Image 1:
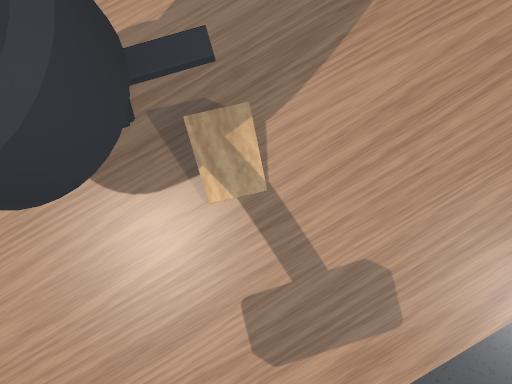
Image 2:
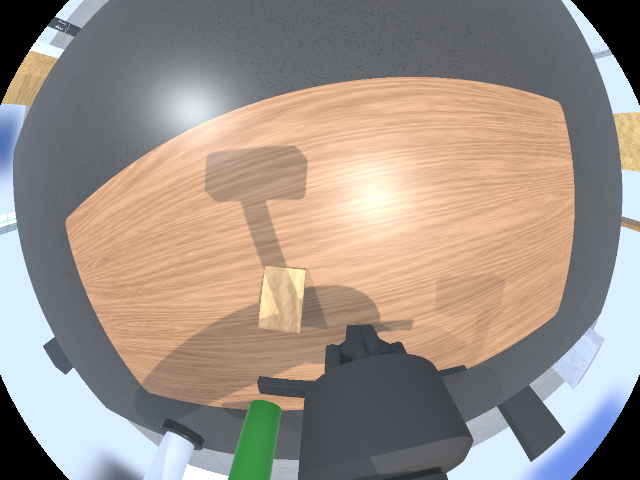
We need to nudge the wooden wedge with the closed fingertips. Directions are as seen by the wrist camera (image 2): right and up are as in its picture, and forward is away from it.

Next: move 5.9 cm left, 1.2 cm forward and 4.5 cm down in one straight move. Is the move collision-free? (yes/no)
yes

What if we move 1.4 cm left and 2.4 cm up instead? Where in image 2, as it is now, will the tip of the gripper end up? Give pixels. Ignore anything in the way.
(340, 301)

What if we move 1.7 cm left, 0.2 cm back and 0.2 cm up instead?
(335, 331)

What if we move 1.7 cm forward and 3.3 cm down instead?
(353, 357)

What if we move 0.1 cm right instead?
(359, 331)
